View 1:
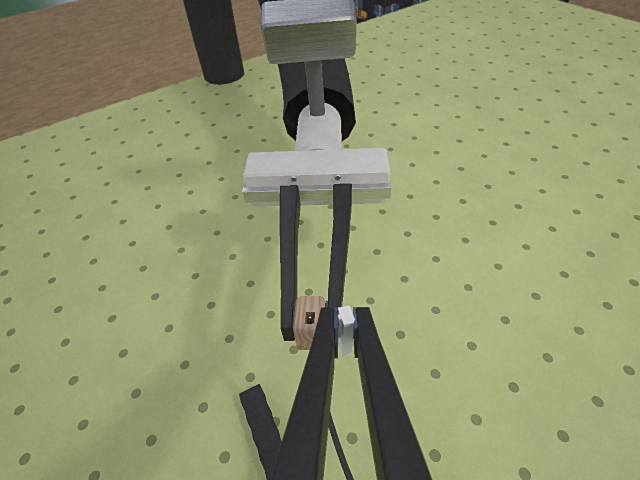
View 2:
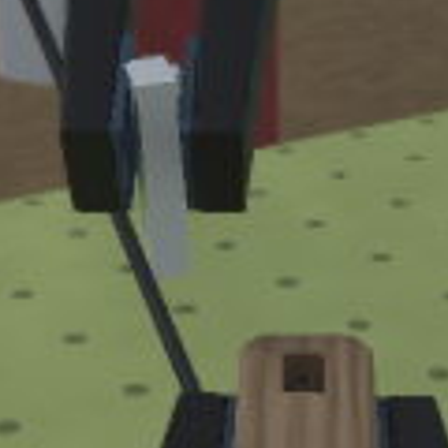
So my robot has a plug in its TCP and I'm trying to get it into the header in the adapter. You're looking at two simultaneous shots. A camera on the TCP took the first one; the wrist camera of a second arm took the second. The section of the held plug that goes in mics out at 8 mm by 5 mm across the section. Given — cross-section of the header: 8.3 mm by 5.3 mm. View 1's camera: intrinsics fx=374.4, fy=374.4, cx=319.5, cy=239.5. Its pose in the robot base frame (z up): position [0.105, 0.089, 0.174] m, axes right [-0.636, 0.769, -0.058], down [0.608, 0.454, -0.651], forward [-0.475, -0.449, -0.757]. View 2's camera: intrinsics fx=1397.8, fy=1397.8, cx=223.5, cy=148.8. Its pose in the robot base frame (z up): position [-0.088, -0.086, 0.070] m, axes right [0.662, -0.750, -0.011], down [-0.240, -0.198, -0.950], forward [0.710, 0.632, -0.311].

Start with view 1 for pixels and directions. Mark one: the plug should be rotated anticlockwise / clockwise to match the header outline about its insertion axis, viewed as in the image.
clockwise
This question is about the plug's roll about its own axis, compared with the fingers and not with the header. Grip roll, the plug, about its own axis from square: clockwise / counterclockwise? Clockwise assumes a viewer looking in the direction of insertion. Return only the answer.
counterclockwise
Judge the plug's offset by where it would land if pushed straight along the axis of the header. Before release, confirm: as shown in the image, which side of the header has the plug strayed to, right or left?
Right
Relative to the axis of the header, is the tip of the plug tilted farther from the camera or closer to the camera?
farther
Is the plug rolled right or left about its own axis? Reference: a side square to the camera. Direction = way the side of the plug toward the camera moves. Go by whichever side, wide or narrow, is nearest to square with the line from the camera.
right
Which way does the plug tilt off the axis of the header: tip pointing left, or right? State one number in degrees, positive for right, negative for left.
-3
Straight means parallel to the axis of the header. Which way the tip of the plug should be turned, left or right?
It should be turned to the right.
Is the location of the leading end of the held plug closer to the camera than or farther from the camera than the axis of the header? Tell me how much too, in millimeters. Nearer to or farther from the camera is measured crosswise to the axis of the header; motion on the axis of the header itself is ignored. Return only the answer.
closer, 22.9 mm
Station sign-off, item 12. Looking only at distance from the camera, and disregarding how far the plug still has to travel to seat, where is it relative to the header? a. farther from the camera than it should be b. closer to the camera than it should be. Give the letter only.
b
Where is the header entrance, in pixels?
[309, 317]
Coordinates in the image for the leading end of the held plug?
[344, 349]
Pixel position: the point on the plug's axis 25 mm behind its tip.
[346, 319]
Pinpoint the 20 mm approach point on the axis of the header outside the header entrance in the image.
[307, 293]
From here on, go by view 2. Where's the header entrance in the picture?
[302, 371]
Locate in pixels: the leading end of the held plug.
[168, 264]
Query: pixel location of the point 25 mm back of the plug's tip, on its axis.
[152, 98]
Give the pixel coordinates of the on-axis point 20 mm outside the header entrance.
[303, 234]
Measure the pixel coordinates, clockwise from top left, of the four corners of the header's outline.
[281, 351], [323, 352], [324, 393], [280, 392]
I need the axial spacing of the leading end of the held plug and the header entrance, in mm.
1.8 mm
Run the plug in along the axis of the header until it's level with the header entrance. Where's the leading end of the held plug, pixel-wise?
[168, 275]
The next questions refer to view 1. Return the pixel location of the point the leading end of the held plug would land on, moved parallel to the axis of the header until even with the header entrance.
[344, 351]
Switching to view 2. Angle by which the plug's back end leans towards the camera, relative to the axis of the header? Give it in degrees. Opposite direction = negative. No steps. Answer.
-3
